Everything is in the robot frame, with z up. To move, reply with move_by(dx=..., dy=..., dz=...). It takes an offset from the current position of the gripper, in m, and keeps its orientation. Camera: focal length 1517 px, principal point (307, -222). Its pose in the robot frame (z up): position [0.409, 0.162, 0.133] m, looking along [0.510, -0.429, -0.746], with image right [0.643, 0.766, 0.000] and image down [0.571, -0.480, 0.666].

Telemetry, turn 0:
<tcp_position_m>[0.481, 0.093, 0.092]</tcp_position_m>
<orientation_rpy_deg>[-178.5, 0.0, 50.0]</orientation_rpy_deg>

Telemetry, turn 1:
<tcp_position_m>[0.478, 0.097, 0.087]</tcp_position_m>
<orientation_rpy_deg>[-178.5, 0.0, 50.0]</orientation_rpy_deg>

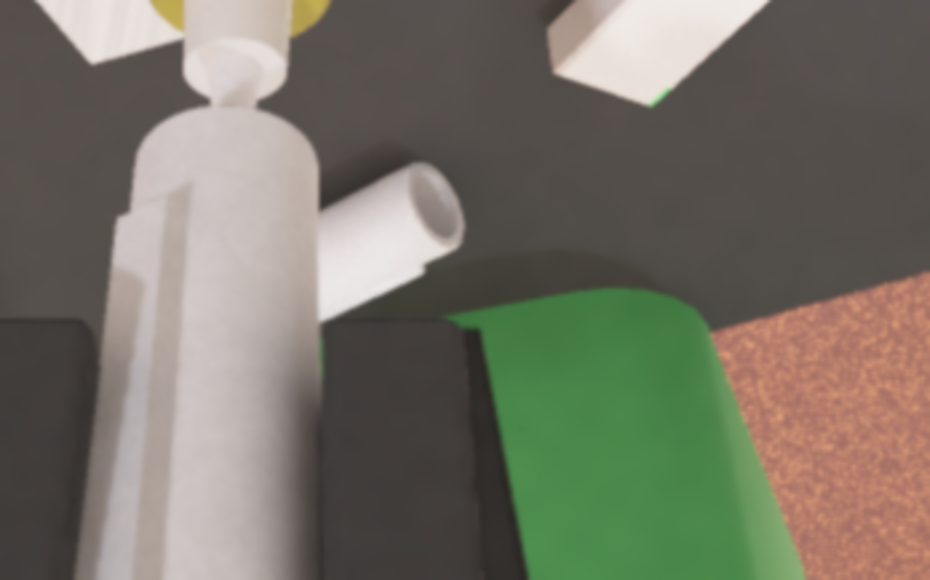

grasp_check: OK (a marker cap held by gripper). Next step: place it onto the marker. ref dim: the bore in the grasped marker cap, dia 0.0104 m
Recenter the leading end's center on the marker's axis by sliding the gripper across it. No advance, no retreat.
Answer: move_by(dx=0.004, dy=-0.003, dz=0.000)
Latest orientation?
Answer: [-178.5, 0.0, 50.0]
